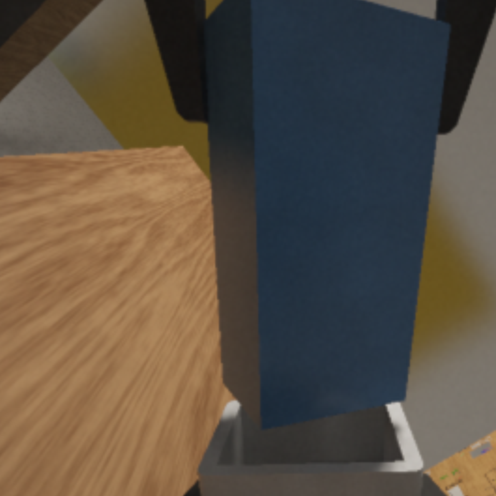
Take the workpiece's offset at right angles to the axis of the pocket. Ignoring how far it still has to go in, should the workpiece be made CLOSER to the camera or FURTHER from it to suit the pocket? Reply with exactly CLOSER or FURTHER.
CLOSER
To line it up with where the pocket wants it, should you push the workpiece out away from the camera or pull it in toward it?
Pull in
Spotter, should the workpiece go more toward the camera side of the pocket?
Yes
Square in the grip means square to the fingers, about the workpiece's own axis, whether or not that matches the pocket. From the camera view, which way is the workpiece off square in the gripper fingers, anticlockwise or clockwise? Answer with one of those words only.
anticlockwise
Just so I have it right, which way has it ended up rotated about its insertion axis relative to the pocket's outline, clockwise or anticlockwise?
Anticlockwise
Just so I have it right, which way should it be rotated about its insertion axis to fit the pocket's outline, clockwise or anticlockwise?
Clockwise
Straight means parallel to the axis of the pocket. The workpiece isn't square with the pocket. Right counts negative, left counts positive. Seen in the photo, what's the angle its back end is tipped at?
-3°
